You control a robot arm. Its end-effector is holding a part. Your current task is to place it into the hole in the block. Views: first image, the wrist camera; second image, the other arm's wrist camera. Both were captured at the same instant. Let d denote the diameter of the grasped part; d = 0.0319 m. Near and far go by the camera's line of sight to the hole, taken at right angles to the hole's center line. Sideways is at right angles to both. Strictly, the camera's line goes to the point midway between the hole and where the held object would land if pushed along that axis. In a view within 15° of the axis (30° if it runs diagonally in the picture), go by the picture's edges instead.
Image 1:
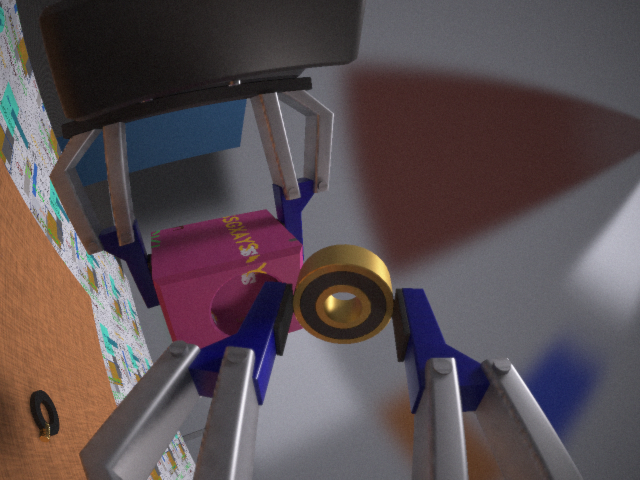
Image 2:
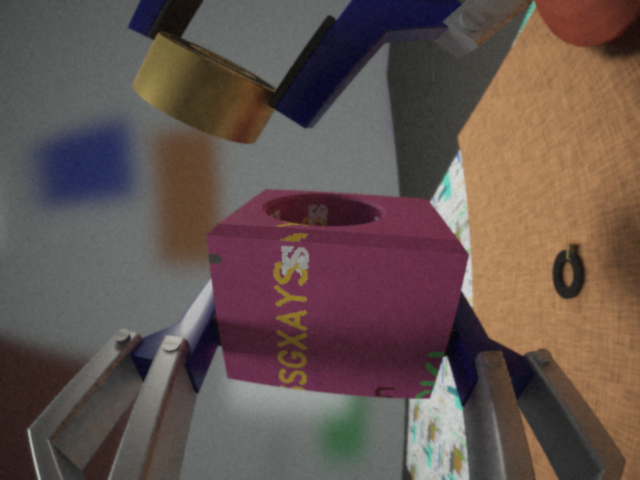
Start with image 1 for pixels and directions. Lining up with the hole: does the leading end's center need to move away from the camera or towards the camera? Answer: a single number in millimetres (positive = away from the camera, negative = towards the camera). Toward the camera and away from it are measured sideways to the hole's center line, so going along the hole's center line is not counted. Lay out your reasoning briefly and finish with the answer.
Image 1: leading end at [344, 285], hole at [250, 308]
Image 2: leading end at [196, 108], hole at [324, 207]
Let g be the gap along the axis, d the offset away from image 1's camera, and s the offset to the right in image 1
s ≈ 33.1 mm
In image 1 it looks 8.0 mm out along the axis: 0.63 g + 0.76 d - 0.15 s = 8.0
In image 2 it looks 22.0 mm out along the axis: 0.97 g + 0.24 d - 0.09 s = 22.0
Solving: g = 27.1 mm, d = -5.4 mm
So: +5.4
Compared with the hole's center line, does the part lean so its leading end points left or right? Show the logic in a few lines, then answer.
Leading end at [344, 285]
10 mm back along its center line: [343, 303]
If it were straight, that would be at [360, 301]
The difference has a component of 14.9 px left
At about 3.12 px/mm, that's 14.9 / 3.12 = 4.8 mm
Its rear end leans asin(4.8 / 10) = 29° that way, so its leading end points right
So: Right
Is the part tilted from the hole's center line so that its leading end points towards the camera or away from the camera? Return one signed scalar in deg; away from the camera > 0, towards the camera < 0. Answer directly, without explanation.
+15
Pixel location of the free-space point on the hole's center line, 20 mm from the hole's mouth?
[266, 338]
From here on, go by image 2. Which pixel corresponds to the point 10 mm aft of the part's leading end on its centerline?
[218, 69]
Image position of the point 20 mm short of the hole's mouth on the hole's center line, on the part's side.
[326, 134]
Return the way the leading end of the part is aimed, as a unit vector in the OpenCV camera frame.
[-0.55, 0.74, 0.37]
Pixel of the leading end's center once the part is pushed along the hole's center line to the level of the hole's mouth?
[202, 222]
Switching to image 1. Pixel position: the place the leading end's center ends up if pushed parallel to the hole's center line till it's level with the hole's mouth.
[310, 252]
